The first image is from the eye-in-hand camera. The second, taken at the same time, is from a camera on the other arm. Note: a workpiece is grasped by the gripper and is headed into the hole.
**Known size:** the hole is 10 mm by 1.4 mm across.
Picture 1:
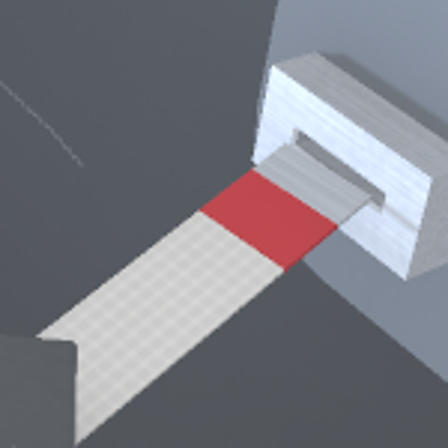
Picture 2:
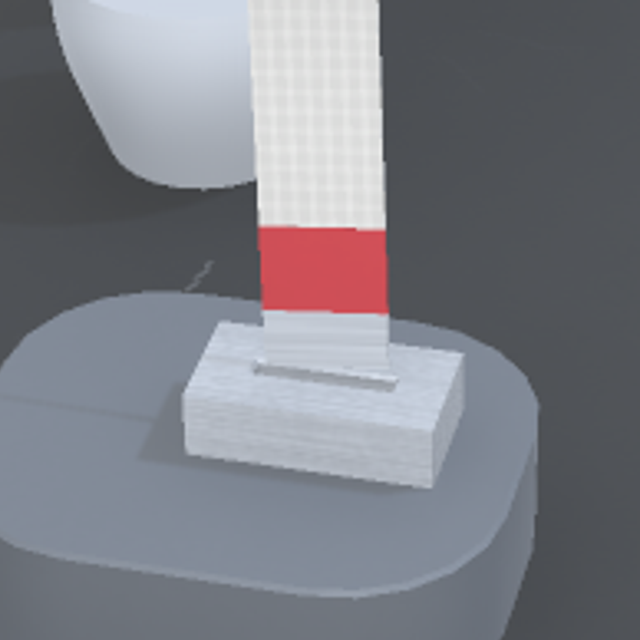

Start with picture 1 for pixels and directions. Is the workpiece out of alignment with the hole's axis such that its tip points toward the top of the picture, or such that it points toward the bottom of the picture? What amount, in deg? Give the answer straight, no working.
up, 16°
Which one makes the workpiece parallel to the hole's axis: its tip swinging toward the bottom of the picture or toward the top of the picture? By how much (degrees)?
down, 16°
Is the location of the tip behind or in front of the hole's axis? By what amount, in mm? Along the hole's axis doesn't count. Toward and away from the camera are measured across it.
0 mm
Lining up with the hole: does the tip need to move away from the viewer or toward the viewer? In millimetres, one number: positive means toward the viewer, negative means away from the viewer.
0
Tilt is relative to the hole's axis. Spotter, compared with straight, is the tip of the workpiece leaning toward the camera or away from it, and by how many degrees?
Toward the camera, 8°
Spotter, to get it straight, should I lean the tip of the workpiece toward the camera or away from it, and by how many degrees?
Away from the camera, 8°
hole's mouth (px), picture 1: [336, 169]
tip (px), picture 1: [328, 170]
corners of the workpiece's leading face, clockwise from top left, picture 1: [286, 142], [371, 196], [371, 200], [286, 146]
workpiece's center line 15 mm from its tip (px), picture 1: [194, 277]
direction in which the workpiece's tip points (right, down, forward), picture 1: [0.73, -0.48, 0.48]
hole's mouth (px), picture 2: [323, 374]
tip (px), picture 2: [327, 366]
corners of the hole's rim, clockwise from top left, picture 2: [258, 359], [394, 378], [390, 389], [253, 371]
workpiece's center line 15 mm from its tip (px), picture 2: [319, 154]
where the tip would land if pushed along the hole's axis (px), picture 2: [327, 374]
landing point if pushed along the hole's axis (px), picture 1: [333, 168]
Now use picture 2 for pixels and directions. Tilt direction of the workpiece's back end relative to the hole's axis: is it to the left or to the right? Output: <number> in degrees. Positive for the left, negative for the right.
1
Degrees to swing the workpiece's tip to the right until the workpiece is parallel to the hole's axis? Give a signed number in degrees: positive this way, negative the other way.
-1
